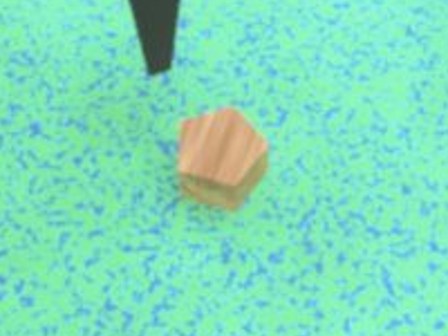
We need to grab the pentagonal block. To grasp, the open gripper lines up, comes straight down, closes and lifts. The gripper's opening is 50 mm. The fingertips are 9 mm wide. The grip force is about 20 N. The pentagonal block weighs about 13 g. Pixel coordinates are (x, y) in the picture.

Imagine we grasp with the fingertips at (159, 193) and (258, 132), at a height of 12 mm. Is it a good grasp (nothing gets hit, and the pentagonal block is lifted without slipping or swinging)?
Yes.
